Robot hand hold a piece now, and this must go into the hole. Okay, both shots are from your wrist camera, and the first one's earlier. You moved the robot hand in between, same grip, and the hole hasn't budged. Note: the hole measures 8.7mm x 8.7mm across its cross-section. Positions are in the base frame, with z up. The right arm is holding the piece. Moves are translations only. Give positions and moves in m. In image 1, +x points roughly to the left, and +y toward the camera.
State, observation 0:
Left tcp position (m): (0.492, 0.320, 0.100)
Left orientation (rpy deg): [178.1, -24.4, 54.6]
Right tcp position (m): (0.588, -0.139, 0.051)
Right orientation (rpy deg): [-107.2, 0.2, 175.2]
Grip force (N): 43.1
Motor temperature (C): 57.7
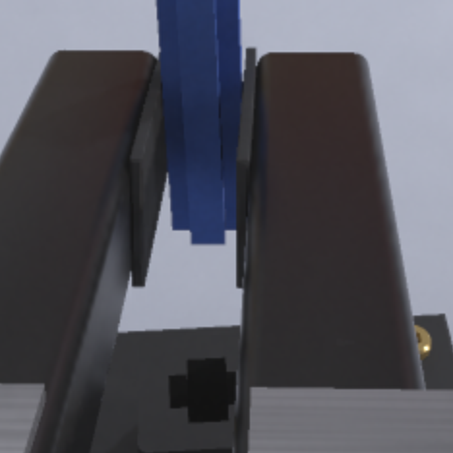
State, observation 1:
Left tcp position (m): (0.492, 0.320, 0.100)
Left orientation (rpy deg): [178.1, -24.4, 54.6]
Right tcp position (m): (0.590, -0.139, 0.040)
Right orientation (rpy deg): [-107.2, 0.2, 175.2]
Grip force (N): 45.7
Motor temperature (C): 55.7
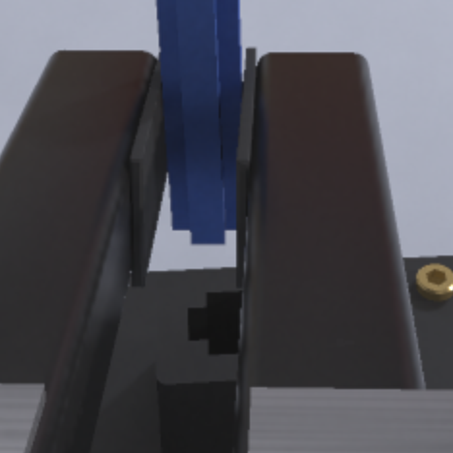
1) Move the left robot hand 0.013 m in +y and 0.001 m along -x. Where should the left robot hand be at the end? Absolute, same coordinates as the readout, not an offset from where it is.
(0.491, 0.333, 0.100)
